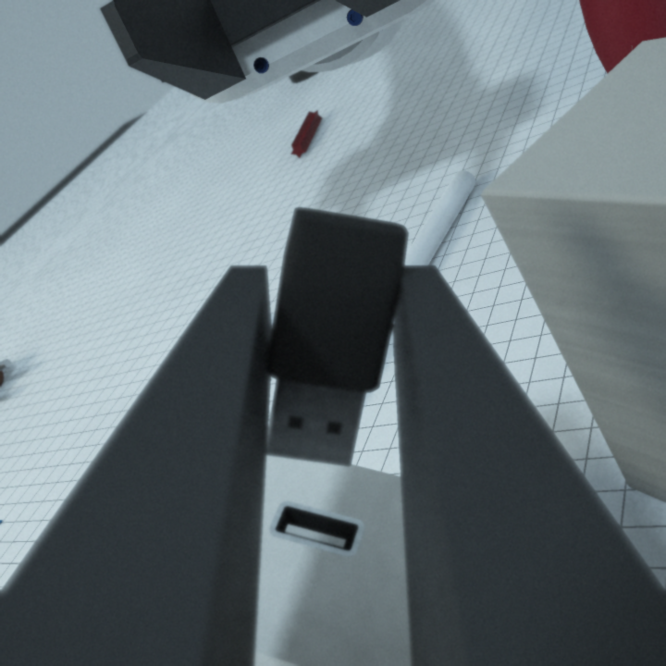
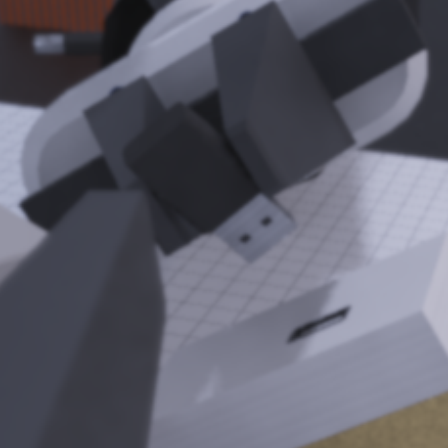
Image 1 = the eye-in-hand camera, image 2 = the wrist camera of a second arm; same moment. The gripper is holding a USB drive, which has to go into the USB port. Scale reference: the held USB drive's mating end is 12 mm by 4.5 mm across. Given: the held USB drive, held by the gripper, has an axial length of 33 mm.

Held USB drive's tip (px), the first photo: (308,453)
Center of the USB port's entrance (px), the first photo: (316,528)
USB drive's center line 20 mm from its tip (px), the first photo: (332,320)
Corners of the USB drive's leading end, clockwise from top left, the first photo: (266,440), (349,451), (351,467), (264,456)
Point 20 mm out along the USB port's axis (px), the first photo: (314,448)
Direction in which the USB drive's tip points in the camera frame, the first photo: [-0.17, 0.92, 0.34]
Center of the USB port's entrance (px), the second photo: (318,324)
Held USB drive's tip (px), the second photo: (272,240)
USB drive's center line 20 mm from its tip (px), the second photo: (204,178)
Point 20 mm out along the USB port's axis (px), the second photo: (266,241)
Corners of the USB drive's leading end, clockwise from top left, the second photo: (246,252), (293,214), (298,227), (251,265)
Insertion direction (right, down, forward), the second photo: [0.48, 0.81, 0.33]
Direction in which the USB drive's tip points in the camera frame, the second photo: [0.55, 0.53, 0.64]
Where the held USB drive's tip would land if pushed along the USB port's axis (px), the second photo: (322,321)
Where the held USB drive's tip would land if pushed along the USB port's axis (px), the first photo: (310,531)
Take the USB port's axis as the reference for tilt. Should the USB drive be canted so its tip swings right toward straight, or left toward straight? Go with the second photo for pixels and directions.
Left
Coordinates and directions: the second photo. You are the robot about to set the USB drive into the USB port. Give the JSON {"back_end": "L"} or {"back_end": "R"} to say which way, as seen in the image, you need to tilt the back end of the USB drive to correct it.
{"back_end": "R"}
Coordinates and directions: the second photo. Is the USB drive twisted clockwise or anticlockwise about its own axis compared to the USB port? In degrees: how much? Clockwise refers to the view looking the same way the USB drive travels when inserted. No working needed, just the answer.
17 deg anticlockwise
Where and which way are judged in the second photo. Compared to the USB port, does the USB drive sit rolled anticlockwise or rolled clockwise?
Anticlockwise
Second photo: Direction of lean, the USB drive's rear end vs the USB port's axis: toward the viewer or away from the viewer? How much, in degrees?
21 deg toward
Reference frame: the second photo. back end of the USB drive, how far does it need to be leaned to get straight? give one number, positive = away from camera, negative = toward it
+21°
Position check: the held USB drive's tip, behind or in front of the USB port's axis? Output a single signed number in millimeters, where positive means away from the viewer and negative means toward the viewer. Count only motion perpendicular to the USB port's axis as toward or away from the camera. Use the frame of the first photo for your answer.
-0.6
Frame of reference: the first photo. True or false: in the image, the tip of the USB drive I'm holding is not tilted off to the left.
False
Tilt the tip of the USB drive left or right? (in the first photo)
Right
